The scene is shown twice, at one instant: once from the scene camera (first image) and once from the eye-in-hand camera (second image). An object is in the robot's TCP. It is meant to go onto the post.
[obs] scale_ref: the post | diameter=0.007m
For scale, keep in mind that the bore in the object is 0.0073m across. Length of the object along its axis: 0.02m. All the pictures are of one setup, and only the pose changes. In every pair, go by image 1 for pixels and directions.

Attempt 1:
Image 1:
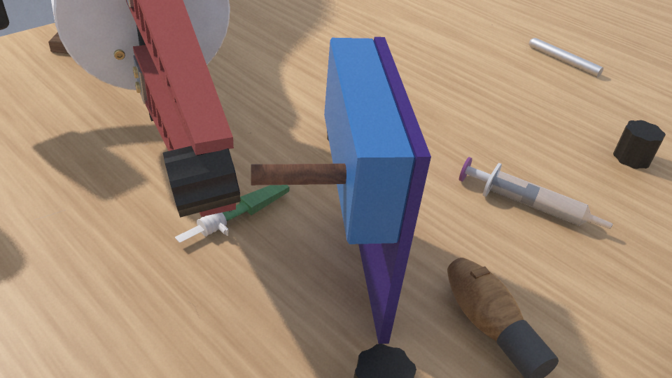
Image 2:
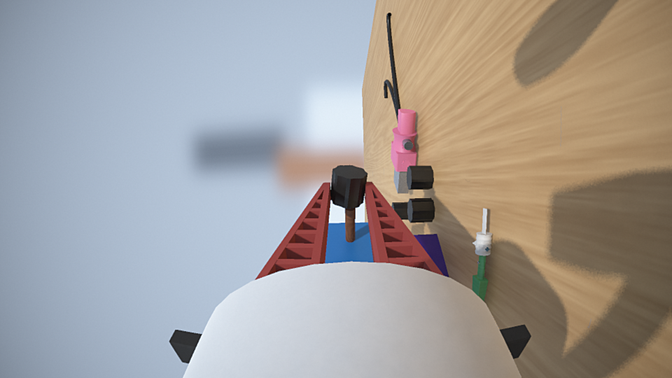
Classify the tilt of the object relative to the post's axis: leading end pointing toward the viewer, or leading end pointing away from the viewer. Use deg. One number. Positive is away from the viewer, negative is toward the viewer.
5.9

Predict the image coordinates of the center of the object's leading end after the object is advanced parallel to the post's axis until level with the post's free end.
[250, 169]

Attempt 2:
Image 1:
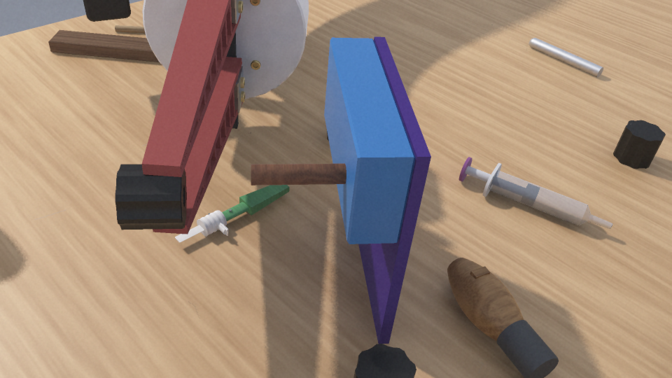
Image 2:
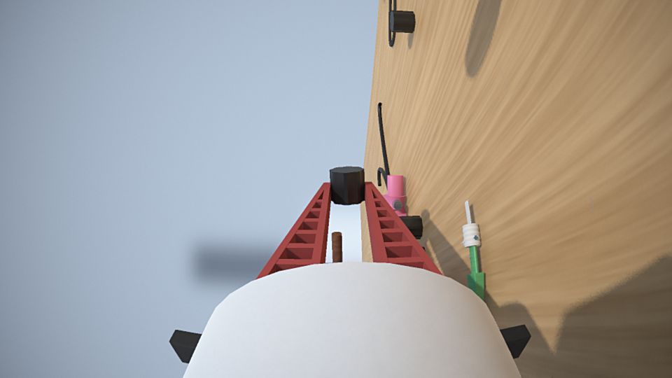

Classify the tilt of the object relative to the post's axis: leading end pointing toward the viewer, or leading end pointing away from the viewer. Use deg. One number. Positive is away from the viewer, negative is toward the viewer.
1.4

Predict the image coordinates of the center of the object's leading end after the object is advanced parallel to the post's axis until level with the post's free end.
[251, 195]

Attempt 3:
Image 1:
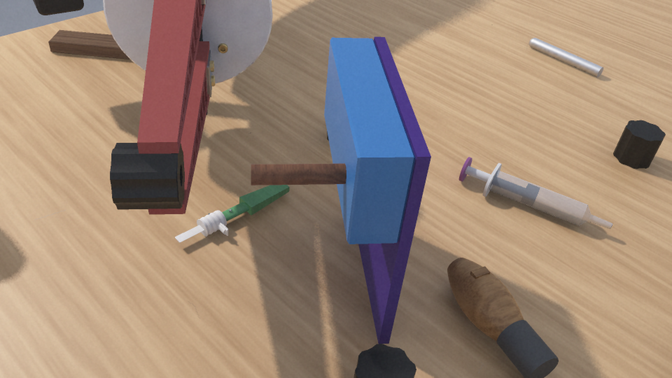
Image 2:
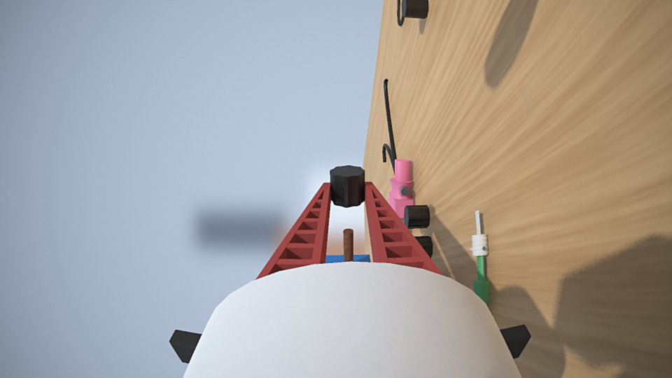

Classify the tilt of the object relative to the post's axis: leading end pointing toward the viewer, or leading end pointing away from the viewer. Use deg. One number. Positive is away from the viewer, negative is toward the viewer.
0.0

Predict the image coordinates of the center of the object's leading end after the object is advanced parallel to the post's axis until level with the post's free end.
[250, 174]

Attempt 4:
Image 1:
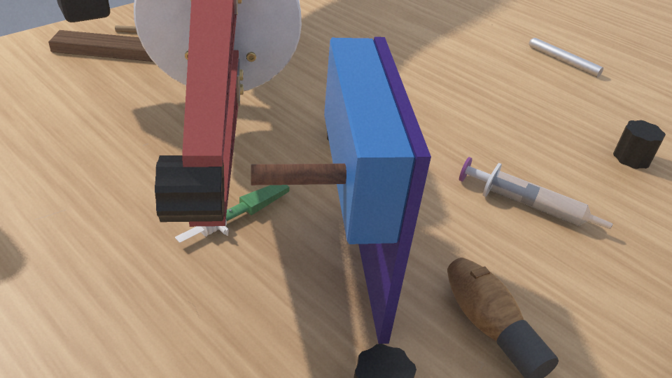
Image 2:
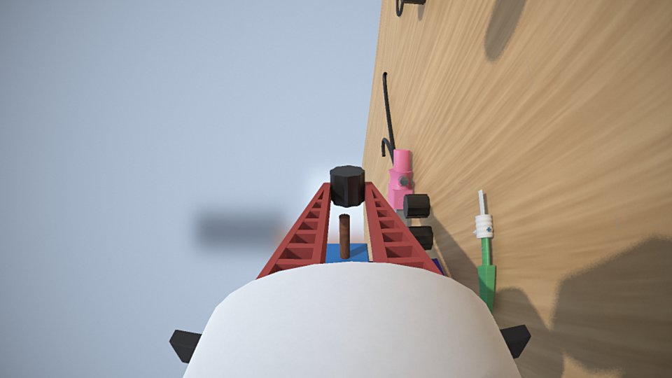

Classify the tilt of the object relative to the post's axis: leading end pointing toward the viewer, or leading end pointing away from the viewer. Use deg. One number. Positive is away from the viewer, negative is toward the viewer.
-0.1

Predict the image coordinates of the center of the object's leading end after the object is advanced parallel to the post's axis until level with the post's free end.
[251, 187]

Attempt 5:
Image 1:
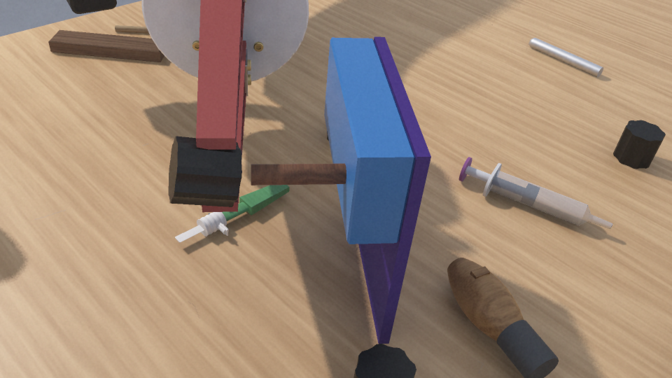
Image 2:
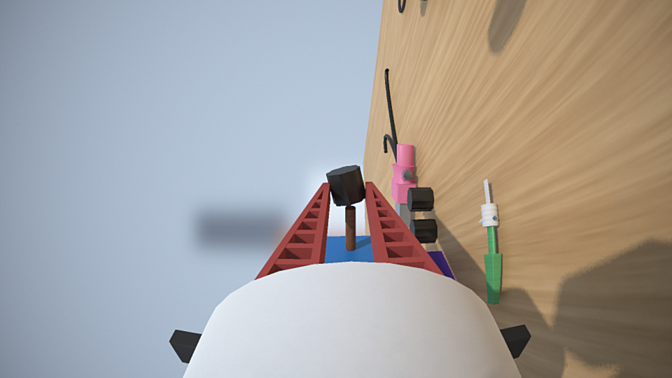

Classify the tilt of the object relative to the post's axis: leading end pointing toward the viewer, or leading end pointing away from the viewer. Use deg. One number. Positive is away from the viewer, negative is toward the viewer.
13.9

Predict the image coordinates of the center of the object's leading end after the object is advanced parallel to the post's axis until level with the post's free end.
[250, 174]

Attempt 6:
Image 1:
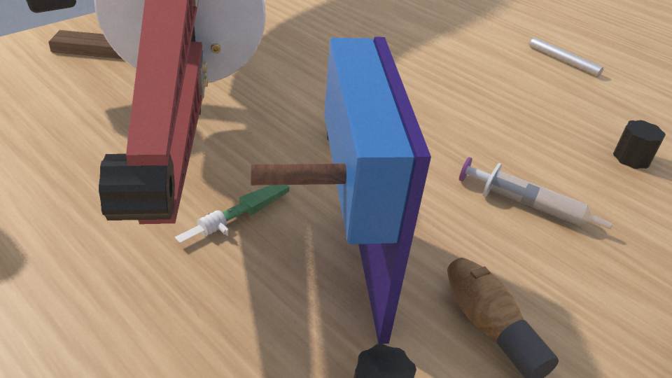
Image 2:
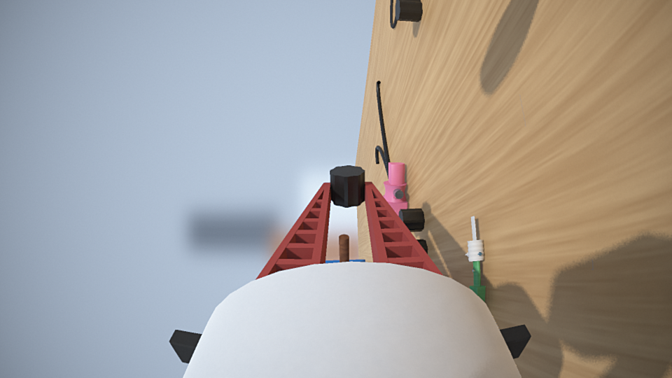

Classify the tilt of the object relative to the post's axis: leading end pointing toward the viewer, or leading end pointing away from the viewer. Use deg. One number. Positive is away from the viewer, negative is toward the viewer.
0.0

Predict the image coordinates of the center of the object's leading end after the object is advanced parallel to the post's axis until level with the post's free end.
[251, 185]
